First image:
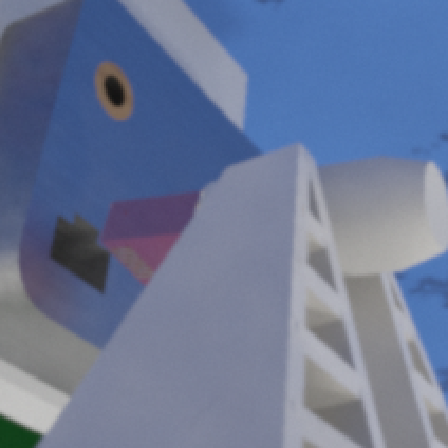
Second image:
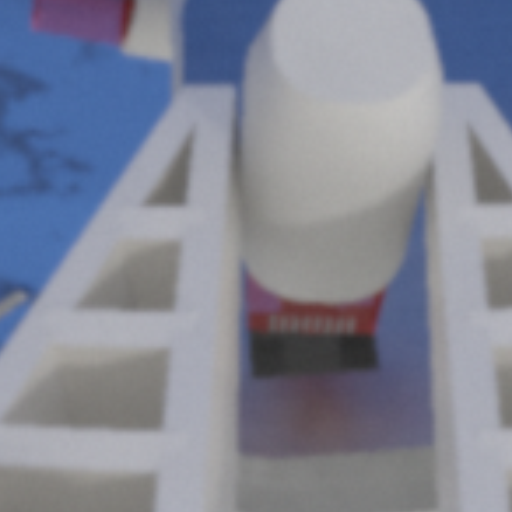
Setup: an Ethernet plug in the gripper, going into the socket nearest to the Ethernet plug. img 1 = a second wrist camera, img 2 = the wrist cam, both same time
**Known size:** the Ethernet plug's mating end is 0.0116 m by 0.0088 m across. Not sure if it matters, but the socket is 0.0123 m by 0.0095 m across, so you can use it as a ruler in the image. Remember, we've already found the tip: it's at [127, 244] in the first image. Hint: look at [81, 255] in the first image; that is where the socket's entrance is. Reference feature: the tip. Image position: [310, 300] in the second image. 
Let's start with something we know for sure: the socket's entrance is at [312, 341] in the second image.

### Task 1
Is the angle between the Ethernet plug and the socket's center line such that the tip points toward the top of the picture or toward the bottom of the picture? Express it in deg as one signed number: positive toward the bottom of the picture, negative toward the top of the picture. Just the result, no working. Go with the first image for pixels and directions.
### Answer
-7
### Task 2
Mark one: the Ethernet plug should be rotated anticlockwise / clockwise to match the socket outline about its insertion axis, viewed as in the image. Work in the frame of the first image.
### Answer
anticlockwise
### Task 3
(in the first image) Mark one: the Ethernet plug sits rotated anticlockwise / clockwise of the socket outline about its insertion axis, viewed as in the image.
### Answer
clockwise
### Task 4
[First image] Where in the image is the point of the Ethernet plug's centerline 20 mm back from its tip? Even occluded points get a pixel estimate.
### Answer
[252, 231]
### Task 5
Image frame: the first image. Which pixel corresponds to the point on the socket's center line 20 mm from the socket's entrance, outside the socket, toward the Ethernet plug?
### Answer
[193, 228]
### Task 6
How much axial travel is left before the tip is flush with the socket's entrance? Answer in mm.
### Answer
8.5 mm
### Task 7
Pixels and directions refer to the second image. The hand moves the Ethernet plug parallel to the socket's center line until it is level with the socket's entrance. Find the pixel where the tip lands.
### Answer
[312, 340]
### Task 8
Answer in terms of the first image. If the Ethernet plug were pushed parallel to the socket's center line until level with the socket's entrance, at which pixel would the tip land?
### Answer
[81, 254]
